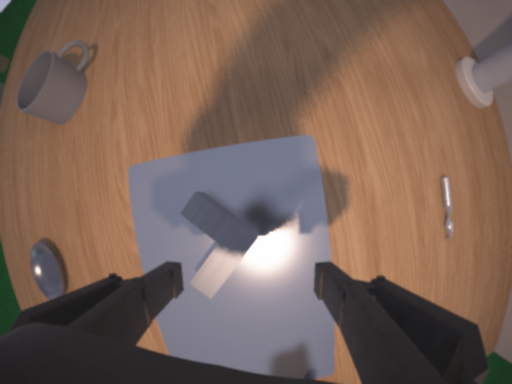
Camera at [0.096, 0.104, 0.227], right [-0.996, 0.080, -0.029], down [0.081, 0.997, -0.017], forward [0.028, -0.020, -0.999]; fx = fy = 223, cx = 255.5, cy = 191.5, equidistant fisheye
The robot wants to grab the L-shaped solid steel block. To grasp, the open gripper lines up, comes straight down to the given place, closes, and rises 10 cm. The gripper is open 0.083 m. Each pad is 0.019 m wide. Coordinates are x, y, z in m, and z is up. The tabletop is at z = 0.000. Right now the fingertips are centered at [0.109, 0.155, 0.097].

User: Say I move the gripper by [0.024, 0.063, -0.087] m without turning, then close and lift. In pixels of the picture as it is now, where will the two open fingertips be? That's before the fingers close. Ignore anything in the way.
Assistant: [198, 301] and [274, 304]

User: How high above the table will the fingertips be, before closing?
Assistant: 0.009 m

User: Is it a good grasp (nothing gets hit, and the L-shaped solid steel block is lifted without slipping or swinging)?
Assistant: No.

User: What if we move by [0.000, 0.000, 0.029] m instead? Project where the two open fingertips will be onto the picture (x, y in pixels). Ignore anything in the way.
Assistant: [165, 294] and [326, 296]

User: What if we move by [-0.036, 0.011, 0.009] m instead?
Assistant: [238, 298] and [371, 288]

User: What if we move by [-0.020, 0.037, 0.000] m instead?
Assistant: [220, 325] and [342, 320]

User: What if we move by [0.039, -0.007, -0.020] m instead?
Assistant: [144, 258] and [251, 263]
